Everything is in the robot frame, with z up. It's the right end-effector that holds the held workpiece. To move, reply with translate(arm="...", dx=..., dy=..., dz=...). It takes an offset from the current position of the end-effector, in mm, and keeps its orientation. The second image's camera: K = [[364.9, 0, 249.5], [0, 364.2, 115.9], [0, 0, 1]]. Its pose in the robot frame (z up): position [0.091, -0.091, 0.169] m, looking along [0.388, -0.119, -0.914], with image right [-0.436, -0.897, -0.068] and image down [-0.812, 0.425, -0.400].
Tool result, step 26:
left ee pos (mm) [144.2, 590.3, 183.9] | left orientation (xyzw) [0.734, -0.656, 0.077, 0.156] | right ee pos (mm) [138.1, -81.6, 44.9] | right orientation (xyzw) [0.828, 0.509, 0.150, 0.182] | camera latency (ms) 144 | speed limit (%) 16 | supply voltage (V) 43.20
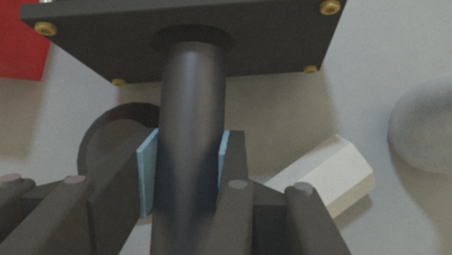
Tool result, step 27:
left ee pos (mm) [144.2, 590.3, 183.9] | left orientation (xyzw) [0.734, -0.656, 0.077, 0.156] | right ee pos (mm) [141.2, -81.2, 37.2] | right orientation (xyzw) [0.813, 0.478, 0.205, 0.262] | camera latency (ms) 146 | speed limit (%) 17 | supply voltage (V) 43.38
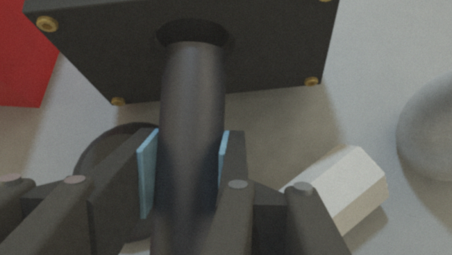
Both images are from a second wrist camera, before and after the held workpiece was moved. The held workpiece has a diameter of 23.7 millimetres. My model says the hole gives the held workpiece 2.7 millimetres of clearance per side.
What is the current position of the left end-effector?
[144.2, 590.3, 183.9]

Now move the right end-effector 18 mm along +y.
translate(arm="right", dx=0.0, dy=18.0, dz=0.0)
